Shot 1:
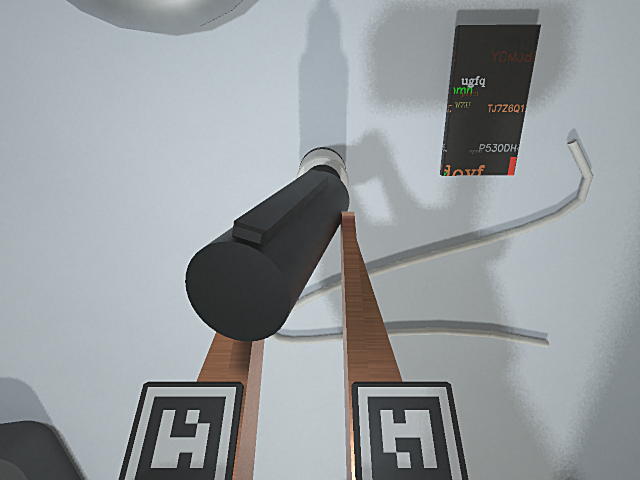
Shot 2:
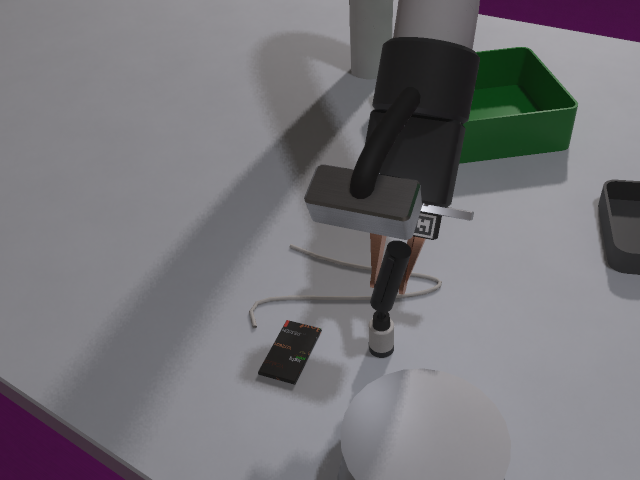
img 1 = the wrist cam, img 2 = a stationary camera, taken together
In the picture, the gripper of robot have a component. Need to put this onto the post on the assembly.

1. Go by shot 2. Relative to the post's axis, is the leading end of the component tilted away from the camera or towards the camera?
away
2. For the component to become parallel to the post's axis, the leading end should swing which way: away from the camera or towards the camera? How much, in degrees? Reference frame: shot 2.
4 degrees towards
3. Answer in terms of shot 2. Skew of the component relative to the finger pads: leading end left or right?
left
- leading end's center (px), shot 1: (321, 199)
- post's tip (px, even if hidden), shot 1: (321, 194)
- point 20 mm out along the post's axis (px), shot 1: (321, 212)
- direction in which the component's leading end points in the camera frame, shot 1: [0.22, -0.34, 0.91]
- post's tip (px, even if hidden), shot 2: (381, 309)
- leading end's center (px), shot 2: (381, 303)
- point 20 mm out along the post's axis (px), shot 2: (381, 290)
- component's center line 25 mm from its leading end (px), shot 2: (389, 280)
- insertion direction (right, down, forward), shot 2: [0.06, 0.76, 0.65]
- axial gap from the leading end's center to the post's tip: 6 mm
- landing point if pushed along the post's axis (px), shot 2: (381, 309)
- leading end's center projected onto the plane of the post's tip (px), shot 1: (321, 194)
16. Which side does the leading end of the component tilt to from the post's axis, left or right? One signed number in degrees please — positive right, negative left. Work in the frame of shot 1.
12
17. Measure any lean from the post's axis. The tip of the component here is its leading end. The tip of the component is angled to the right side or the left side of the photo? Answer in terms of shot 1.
It is angled to the right side.
